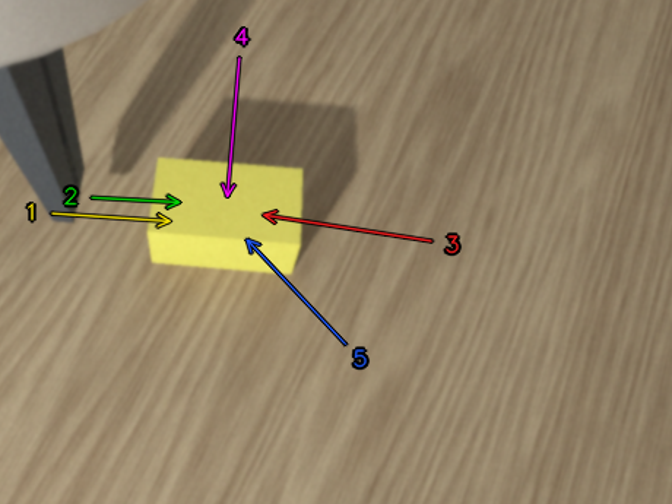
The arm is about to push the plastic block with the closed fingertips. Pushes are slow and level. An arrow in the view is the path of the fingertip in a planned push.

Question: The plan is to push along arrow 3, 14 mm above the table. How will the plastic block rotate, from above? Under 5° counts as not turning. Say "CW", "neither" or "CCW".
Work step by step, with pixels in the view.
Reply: The push goes from (431, 241) to (264, 215).
In the view, it goes mostly left.
The center of mass is at (225, 216). Projected to the push's height, it's at (226, 208).
The push's line passes through the center of mass.
Pushing left, through the center of mass, slides it with almost no turn.
Answer: neither
